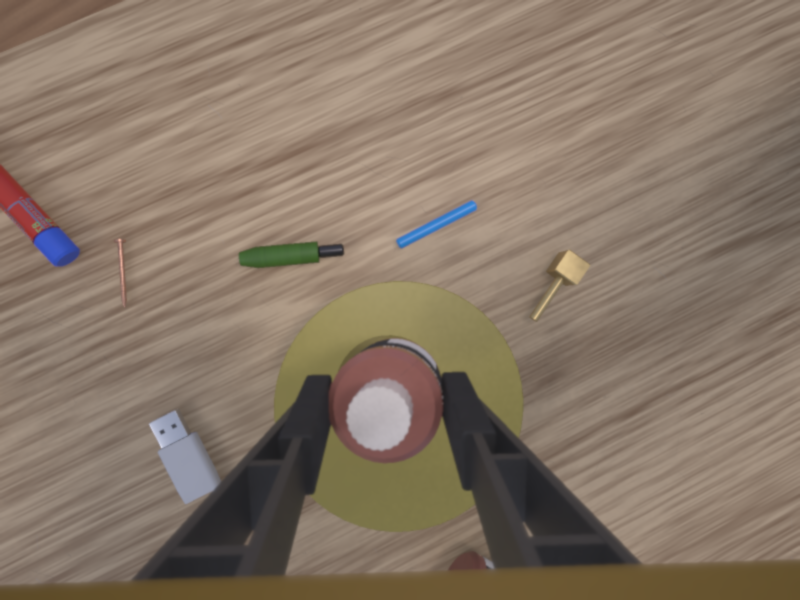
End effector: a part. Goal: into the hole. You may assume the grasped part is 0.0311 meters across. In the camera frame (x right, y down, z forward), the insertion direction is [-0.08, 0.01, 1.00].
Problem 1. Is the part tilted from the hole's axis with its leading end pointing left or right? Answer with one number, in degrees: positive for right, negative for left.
9
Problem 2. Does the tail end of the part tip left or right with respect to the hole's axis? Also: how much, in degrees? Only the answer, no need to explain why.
left, 9 degrees
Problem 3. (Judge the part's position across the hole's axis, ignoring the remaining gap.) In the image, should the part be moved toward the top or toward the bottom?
Bottom
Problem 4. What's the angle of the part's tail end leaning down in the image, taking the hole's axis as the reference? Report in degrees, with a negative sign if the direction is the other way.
1
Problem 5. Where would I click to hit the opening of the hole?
(388, 388)
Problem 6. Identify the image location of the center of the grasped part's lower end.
(395, 384)
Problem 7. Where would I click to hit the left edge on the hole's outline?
(335, 388)
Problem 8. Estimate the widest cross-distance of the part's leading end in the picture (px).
82 px
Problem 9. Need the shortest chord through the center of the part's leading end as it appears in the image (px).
80 px
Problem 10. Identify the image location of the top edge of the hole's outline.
(388, 335)
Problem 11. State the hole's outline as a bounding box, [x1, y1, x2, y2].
[335, 335, 440, 440]
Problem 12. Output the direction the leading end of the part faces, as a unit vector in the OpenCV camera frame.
[0.08, -0.01, 1.00]
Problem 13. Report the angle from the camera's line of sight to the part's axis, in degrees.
11 degrees
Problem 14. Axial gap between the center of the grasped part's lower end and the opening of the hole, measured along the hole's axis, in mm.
Can't tell exactly from nearly end-on: roughly 20 to 41 mm. A side view would settle it.
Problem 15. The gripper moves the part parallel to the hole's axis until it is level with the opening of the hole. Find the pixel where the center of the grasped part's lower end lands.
(390, 373)
